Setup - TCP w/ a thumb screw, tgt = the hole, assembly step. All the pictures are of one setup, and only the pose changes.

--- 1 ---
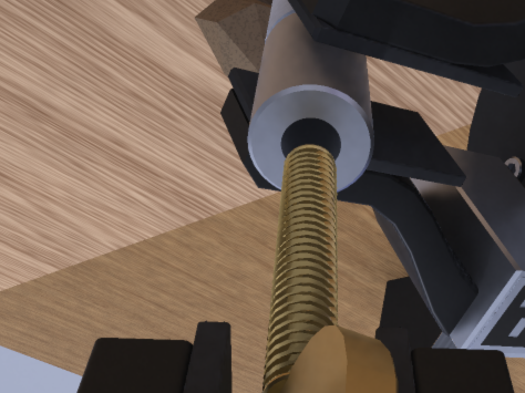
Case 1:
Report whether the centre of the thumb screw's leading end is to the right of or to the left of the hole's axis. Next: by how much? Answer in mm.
0 mm
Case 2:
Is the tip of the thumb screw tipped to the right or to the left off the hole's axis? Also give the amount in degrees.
0°
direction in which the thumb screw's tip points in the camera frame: [-0.03, -0.54, 0.84]
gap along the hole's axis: 4 mm

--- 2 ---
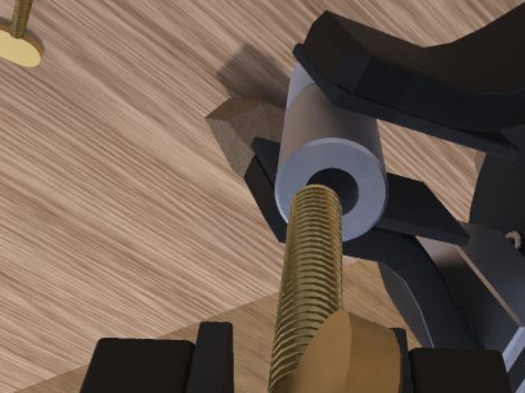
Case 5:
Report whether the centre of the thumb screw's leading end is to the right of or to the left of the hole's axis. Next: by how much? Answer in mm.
2 mm left
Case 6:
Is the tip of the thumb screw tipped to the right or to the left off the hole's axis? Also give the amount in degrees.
1° right
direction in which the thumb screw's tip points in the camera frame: [-0.02, -0.41, 0.91]
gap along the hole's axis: 10 mm

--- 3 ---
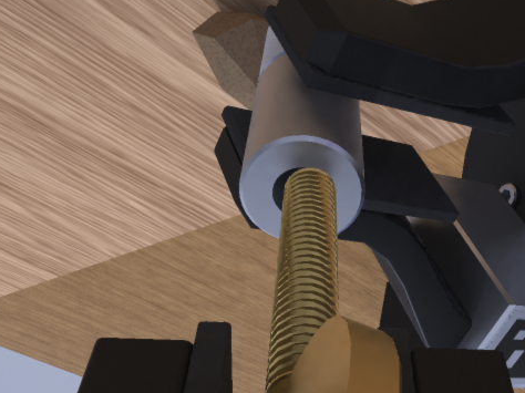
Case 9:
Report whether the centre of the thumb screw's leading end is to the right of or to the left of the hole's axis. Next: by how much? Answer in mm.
1 mm right
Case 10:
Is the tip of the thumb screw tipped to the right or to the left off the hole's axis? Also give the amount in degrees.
0°
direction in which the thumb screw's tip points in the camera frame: [-0.03, -0.47, 0.88]
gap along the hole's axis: 2 mm

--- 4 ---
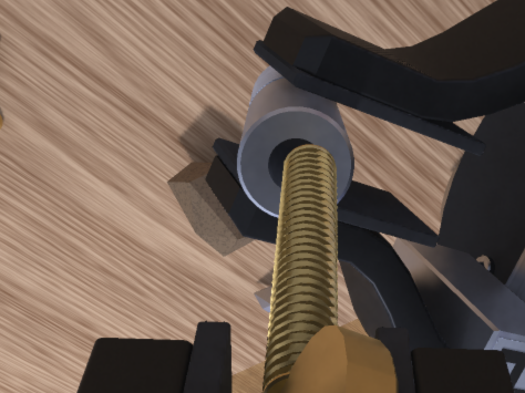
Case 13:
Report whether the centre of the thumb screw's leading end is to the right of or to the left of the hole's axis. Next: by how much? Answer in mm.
1 mm right
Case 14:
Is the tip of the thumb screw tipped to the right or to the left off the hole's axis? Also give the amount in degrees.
3° right
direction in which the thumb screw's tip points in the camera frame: [-0.03, -0.54, 0.84]
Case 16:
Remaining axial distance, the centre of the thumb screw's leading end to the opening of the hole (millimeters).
Hard to tell from nearly end-on: about 0 to 11 mm. A look from the side would help.

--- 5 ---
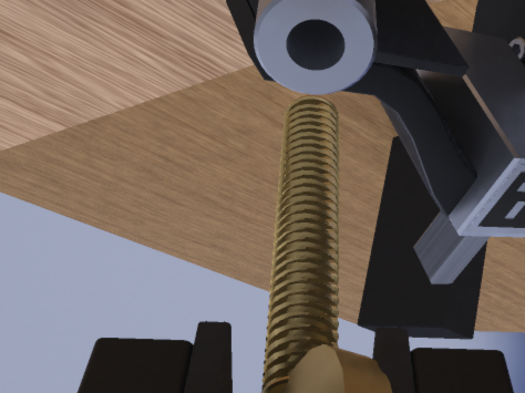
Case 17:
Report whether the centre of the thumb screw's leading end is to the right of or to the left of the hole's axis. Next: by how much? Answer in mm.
0 mm
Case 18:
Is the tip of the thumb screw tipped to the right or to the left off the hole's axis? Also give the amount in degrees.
0°
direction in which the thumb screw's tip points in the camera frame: [-0.02, -0.68, 0.74]
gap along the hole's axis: 12 mm

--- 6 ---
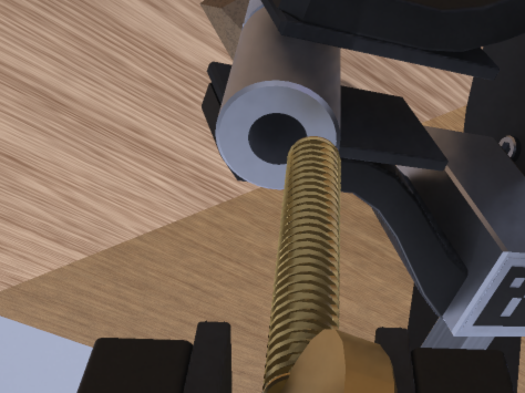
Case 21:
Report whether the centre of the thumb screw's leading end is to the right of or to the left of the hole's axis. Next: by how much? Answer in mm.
4 mm right
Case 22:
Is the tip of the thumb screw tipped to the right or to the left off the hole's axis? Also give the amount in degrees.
0°
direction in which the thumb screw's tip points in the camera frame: [-0.01, -0.56, 0.83]
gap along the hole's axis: 6 mm

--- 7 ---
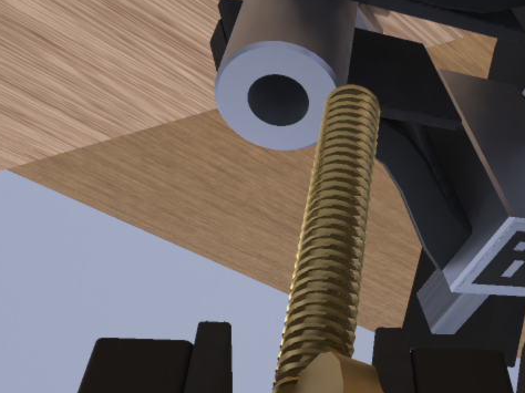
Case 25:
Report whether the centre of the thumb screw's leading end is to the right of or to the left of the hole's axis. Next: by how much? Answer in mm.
7 mm right
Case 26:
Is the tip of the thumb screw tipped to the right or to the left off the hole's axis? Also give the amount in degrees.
0°
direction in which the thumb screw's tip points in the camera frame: [0.09, -0.71, 0.70]
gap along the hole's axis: 4 mm
